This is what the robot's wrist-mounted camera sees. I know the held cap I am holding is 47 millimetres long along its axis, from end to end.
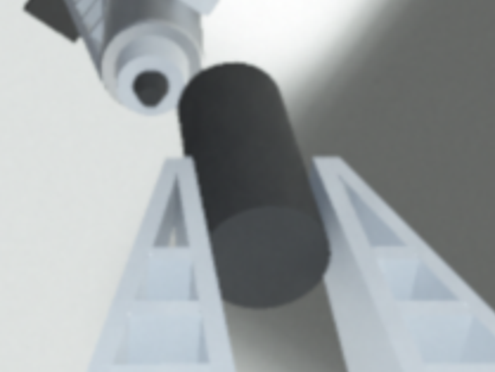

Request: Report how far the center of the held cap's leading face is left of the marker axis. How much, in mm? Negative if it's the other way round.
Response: -15.1
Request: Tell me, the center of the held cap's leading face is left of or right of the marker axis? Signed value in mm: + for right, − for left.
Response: +15.1
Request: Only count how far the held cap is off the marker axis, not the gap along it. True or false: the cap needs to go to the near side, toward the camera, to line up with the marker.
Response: False
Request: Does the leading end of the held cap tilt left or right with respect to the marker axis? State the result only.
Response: left
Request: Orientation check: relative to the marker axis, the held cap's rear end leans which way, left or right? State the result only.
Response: right
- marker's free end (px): (150, 98)
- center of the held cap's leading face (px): (229, 107)
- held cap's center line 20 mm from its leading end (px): (242, 164)
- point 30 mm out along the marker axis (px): (147, 182)
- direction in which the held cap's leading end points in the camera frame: [0.01, -0.58, 0.82]
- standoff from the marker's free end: 6.4 mm
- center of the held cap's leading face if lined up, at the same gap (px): (149, 114)
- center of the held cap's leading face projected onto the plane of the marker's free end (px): (227, 90)
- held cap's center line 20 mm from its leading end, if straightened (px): (234, 164)
